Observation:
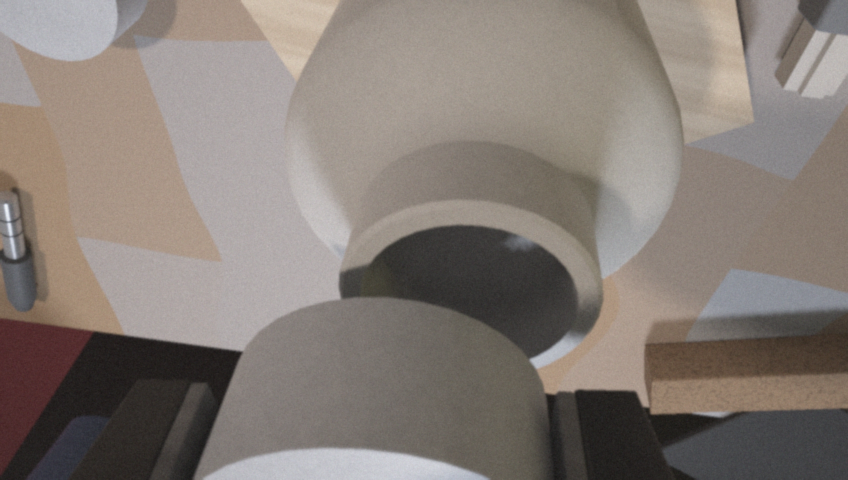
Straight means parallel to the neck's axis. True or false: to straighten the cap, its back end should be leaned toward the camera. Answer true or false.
false
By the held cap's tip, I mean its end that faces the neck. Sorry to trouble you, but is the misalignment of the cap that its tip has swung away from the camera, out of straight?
Yes
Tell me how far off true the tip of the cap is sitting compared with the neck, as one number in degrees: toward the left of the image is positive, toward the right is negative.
2°
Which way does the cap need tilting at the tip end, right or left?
Right
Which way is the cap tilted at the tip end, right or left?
Left
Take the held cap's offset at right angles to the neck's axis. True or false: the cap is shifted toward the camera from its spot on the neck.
False
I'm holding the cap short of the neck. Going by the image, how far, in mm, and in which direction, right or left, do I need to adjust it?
7.5 mm, right
